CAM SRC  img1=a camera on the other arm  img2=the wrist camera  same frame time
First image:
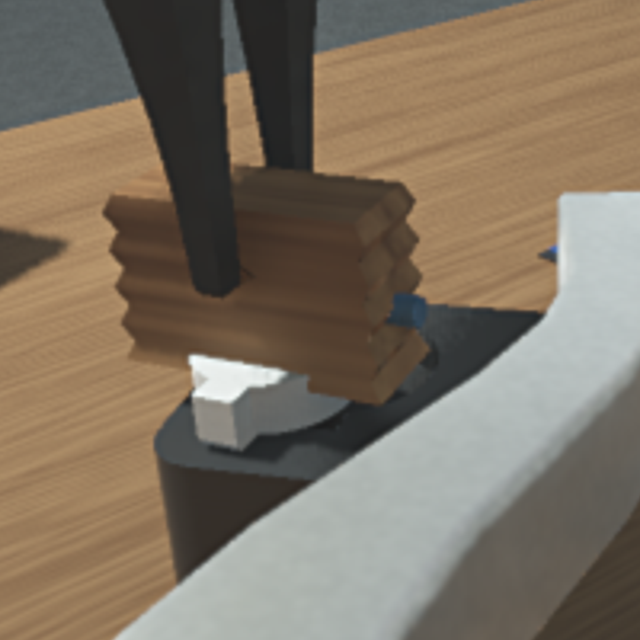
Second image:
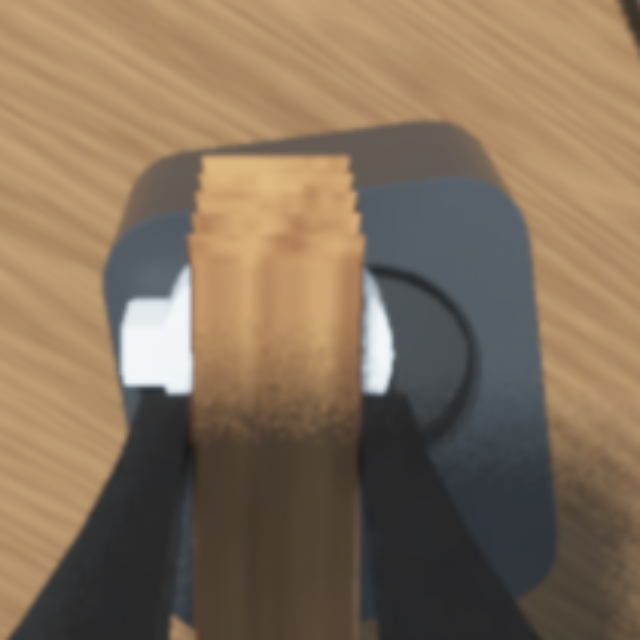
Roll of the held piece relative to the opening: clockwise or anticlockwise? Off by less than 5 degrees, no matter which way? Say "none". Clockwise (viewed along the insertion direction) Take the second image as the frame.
Clockwise
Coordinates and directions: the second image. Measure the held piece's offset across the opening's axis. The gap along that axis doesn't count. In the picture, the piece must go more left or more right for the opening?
More right
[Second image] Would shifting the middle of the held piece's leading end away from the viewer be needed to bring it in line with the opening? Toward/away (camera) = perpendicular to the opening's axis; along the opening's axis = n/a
Yes
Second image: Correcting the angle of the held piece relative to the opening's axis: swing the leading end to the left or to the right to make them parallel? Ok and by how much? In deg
0 degrees
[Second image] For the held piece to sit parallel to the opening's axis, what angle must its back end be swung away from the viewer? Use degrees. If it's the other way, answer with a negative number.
0
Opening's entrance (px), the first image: x=352, y=363
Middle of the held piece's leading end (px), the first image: x=281, y=388
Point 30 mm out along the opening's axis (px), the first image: x=336, y=220
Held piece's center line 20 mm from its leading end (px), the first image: x=269, y=291
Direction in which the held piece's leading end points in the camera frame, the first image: [0.06, 0.96, 0.29]
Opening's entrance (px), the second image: x=365, y=372
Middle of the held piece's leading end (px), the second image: x=275, y=324
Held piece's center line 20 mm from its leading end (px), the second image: x=275, y=390
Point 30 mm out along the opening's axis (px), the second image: x=382, y=485
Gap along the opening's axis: 0.9 mm
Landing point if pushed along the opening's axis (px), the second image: x=275, y=322
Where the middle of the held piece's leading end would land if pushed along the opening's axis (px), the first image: x=282, y=392
